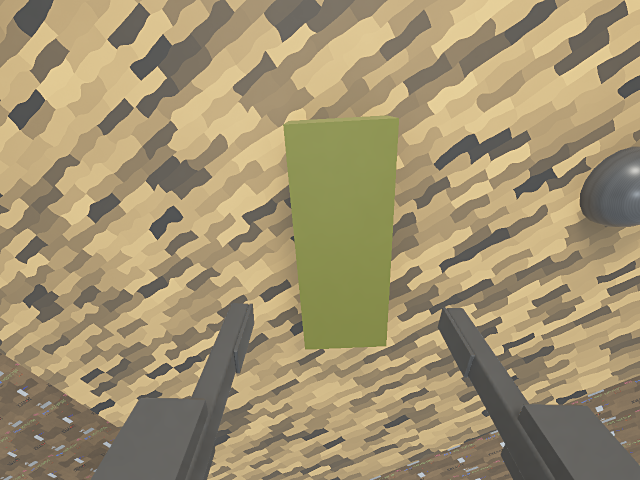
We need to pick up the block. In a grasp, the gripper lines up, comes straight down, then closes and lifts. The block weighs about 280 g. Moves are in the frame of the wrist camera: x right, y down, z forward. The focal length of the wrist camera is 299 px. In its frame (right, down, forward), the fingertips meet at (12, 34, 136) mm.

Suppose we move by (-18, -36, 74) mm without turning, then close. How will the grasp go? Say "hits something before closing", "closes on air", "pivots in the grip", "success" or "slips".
hits something before closing

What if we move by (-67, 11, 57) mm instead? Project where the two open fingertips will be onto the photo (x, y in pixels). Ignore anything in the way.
(169, 308) and (301, 311)

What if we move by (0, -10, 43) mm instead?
(269, 278) and (411, 281)
